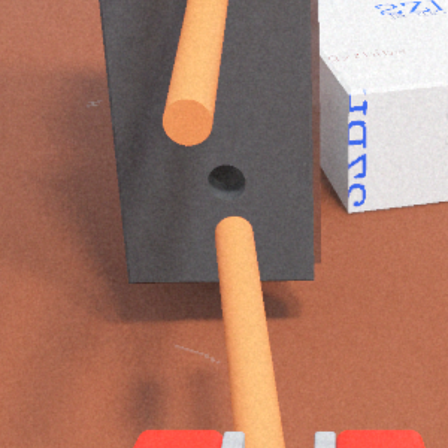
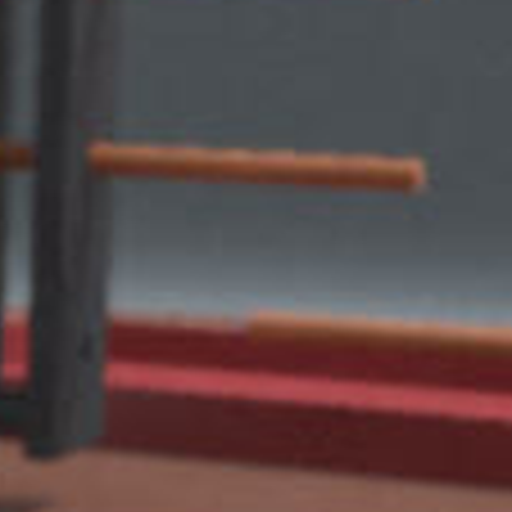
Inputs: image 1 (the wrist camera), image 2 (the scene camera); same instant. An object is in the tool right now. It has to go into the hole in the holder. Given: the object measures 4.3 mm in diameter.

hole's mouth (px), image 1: (226,182)
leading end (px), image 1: (233,233)
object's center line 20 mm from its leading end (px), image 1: (245,329)
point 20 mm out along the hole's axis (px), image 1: (219,255)
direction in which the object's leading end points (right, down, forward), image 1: [-0.13, -0.56, 0.82]
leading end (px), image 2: (250,326)
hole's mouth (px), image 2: (86,351)
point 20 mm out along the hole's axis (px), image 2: (217,359)
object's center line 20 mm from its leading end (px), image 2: (384,336)
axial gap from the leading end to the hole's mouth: 24.4 mm
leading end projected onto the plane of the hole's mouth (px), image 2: (92,316)
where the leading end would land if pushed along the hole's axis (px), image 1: (240,145)
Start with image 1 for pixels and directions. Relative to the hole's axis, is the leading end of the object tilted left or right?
left
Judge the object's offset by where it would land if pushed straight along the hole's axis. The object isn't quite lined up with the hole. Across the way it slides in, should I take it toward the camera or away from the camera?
away
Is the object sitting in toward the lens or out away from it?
in
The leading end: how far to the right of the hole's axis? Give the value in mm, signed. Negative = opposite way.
1.4
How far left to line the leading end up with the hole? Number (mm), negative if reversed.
1.4
